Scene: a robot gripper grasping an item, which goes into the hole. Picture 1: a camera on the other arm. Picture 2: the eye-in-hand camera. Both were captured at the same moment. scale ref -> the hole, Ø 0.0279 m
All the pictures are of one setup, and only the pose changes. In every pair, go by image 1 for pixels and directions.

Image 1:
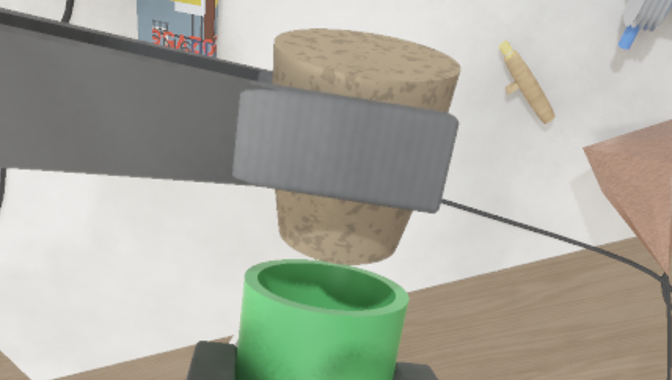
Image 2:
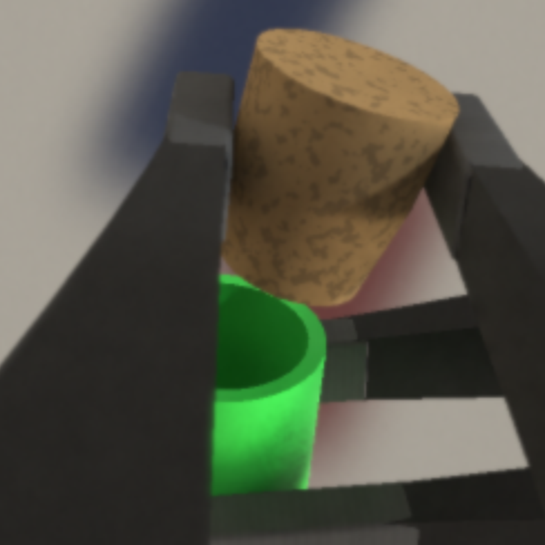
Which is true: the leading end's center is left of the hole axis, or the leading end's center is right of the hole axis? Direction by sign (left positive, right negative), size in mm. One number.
-0.7
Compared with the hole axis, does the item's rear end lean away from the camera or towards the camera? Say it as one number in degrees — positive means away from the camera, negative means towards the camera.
-12
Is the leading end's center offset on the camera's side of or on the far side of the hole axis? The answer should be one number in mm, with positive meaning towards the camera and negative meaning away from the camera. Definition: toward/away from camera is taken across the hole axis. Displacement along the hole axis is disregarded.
9.7
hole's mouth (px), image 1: (326, 284)

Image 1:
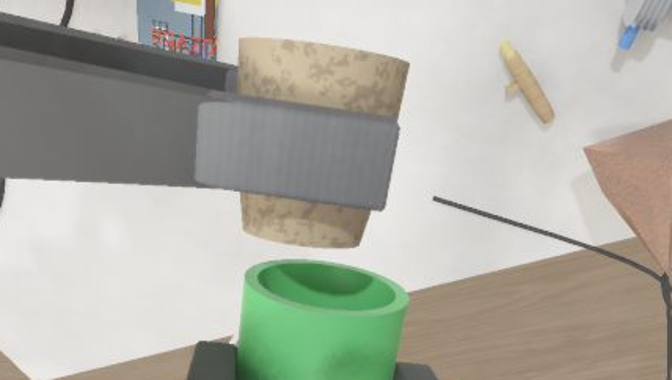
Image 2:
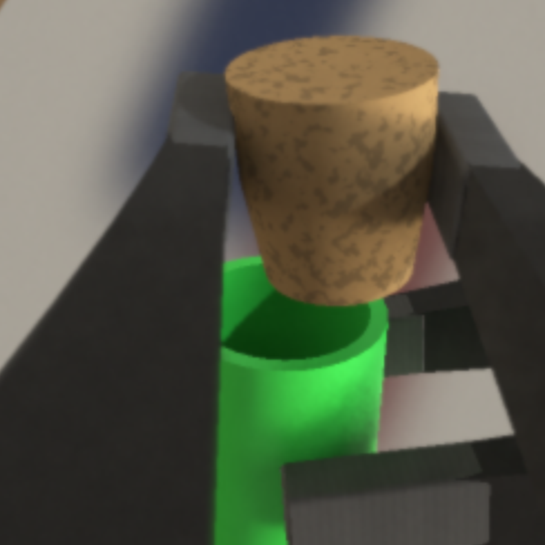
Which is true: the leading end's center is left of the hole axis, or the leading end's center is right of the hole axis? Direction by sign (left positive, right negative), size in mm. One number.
6.1
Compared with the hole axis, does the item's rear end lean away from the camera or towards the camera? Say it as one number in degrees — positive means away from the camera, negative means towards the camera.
5
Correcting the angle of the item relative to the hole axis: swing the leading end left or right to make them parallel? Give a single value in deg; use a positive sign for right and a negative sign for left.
0
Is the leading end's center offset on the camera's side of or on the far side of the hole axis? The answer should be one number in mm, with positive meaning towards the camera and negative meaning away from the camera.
8.0
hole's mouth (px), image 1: (326, 284)

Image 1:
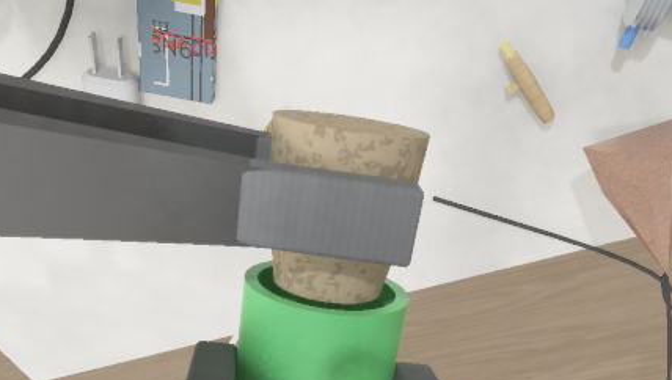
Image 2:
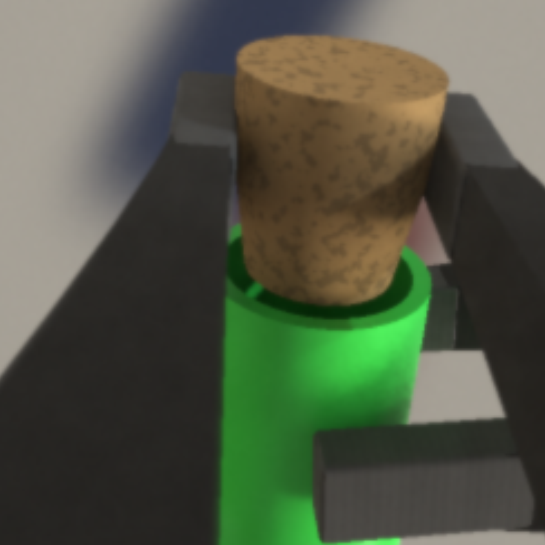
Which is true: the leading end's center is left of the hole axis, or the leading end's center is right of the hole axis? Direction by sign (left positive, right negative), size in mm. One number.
0.0
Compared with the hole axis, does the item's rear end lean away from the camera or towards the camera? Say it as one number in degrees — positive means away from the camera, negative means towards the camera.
0
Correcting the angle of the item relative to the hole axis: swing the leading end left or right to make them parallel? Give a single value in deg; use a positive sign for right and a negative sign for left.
0
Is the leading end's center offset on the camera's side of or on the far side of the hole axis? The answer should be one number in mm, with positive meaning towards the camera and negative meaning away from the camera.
0.0
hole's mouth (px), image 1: (326, 284)

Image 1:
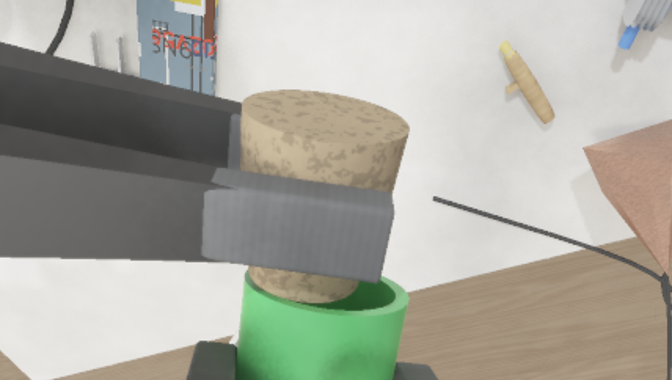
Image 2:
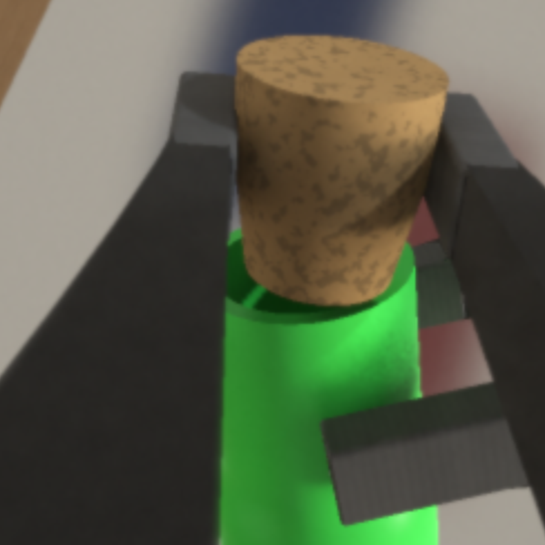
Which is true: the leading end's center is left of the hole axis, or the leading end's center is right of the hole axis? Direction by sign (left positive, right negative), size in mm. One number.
4.9
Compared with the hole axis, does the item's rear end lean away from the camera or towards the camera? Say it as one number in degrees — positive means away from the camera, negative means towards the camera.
-11
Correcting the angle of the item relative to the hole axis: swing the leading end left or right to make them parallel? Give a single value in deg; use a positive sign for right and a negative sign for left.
1
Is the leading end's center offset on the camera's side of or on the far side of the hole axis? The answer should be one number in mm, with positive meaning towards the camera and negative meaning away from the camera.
2.1
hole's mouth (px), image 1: (326, 284)

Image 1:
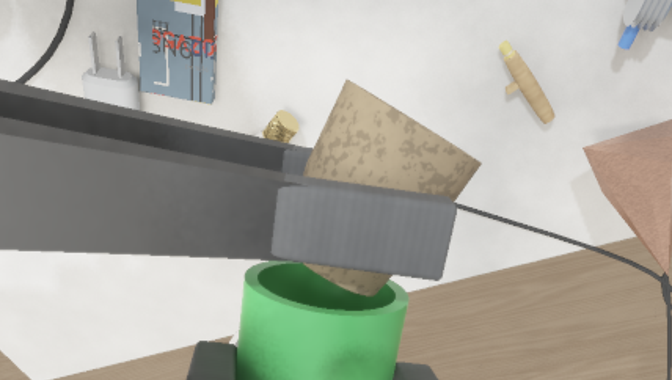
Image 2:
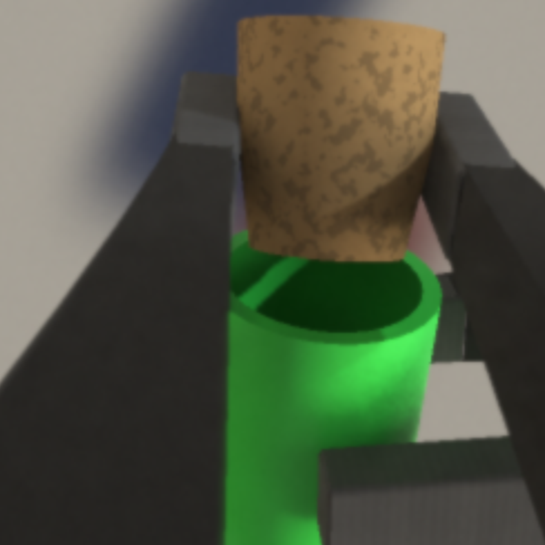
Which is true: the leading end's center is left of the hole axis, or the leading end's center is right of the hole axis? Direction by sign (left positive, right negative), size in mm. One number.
0.0
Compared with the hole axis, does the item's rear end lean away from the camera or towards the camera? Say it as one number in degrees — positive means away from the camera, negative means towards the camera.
2
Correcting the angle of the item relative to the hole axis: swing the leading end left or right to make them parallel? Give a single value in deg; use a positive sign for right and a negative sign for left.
22
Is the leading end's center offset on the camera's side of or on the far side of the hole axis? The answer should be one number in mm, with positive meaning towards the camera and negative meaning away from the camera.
0.0
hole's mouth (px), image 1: (326, 284)
